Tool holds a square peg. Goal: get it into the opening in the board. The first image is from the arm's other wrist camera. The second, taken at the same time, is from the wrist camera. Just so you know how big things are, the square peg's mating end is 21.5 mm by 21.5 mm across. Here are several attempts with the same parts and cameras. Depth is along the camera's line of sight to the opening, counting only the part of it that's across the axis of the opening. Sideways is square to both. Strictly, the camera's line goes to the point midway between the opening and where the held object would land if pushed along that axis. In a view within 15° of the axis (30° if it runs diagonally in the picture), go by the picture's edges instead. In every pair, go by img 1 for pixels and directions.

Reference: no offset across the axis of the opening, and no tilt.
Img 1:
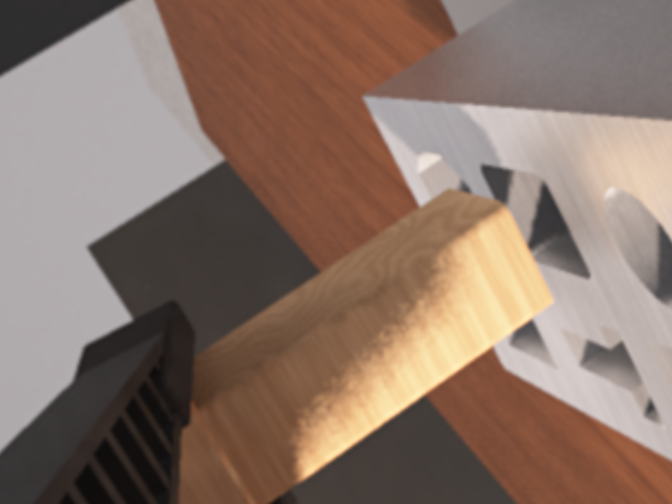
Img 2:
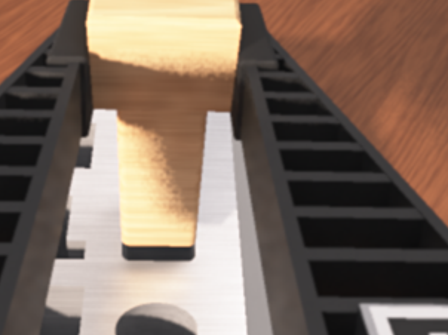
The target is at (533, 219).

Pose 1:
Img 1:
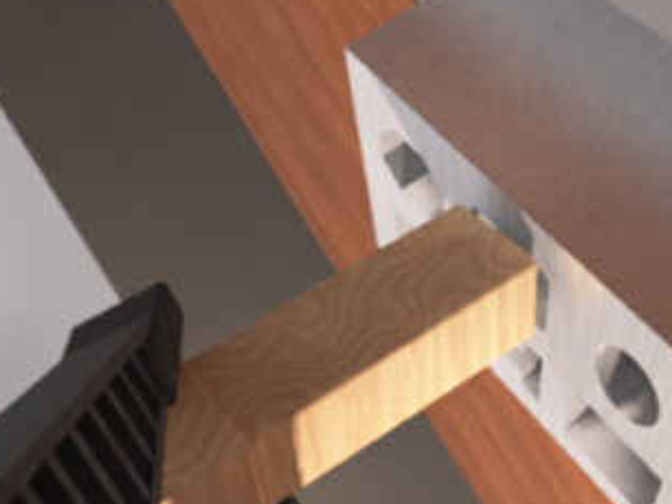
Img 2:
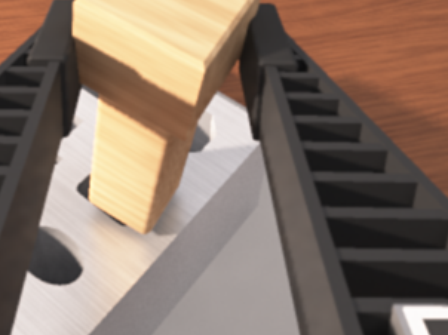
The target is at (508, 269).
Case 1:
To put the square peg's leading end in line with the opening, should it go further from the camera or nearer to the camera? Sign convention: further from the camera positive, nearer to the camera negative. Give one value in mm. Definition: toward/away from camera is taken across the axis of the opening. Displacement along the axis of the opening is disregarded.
6.3
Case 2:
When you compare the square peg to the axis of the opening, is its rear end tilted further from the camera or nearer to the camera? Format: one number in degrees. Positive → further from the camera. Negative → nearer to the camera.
-9
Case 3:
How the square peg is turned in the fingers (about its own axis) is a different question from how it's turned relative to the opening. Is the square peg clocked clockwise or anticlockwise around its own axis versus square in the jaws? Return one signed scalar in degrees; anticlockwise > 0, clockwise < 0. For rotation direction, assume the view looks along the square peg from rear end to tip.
-29
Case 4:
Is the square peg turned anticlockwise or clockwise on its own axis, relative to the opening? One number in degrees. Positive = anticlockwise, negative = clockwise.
10
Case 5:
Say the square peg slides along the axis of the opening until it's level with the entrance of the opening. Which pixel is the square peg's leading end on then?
(512, 256)
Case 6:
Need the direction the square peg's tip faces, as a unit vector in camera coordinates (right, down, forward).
[0.84, -0.44, 0.31]

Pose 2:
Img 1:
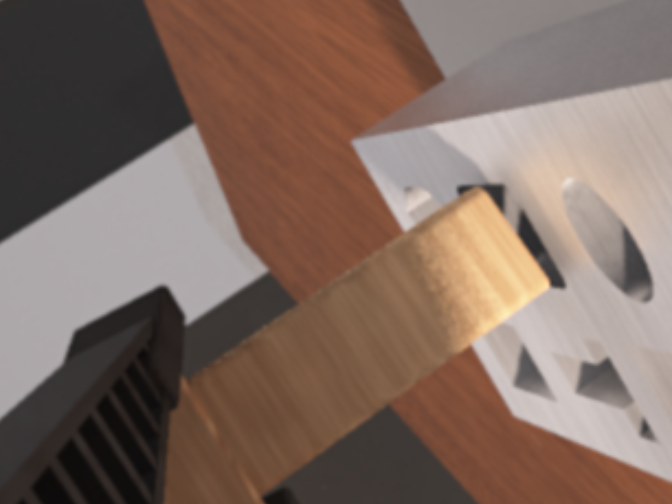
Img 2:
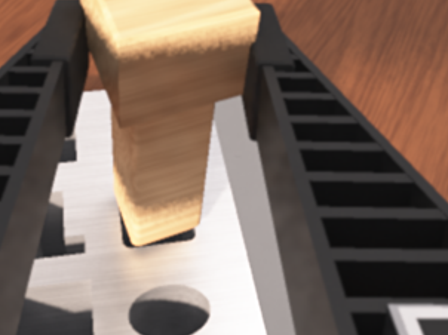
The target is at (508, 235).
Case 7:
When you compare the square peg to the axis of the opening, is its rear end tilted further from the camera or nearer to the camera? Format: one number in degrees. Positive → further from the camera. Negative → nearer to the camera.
-1
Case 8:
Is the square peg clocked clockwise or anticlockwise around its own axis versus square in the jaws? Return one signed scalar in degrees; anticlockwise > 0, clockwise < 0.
21
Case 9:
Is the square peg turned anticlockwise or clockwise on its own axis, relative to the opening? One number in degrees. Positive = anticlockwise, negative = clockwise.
12
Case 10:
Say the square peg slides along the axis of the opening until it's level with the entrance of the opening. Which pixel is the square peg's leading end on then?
(508, 234)
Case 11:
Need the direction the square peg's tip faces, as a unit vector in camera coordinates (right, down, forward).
[0.83, -0.52, 0.22]

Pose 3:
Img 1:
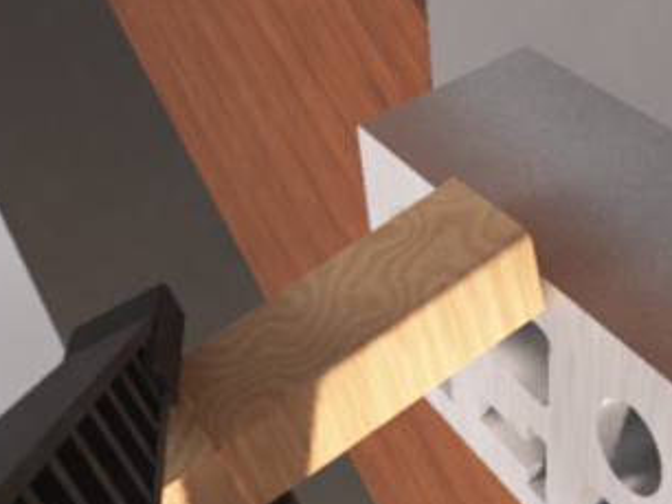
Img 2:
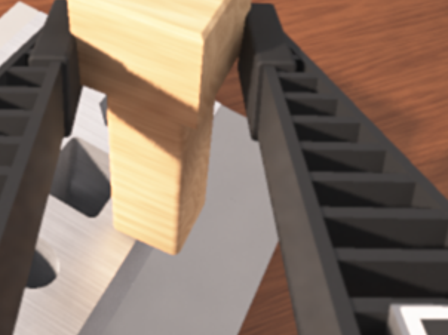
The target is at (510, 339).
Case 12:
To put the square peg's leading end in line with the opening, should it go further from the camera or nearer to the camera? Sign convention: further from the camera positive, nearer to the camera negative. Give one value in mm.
20.5
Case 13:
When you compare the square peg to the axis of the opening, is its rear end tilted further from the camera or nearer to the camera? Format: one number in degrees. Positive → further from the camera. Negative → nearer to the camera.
6
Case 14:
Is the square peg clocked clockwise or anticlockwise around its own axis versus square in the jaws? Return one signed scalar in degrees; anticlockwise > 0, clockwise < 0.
-25
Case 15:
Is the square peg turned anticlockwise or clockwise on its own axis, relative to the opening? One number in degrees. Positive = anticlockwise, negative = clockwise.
2
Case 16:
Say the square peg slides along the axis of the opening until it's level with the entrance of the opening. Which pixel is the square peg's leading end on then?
(505, 238)
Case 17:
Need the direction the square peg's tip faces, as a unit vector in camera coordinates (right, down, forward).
[0.83, -0.52, 0.17]

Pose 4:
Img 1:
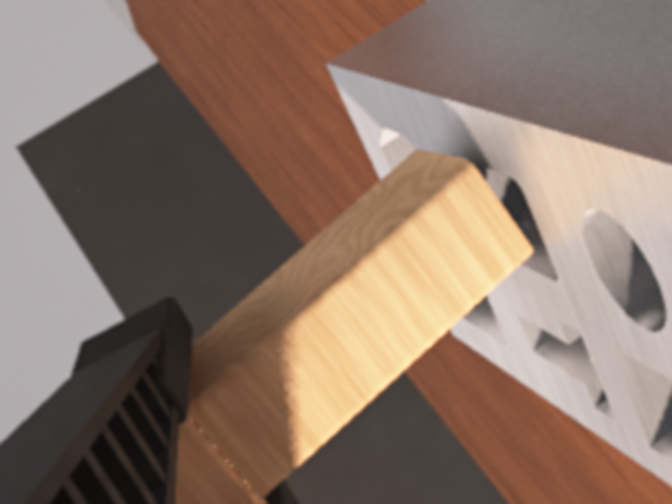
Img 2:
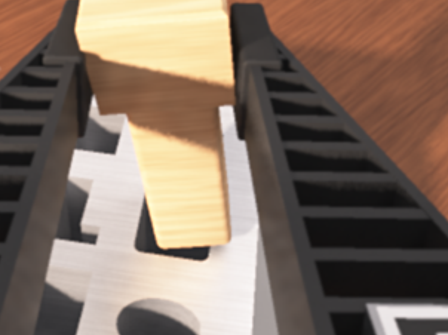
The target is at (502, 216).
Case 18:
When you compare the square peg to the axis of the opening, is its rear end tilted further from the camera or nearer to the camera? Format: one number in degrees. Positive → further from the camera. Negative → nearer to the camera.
4
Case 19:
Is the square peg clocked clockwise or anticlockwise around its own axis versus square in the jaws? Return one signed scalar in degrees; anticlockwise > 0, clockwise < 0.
0
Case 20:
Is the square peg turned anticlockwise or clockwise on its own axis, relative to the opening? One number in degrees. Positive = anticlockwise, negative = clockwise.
8
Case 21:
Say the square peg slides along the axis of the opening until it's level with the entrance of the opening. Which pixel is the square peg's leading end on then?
(485, 190)
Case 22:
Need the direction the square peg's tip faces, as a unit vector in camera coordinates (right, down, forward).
[0.76, -0.64, 0.13]
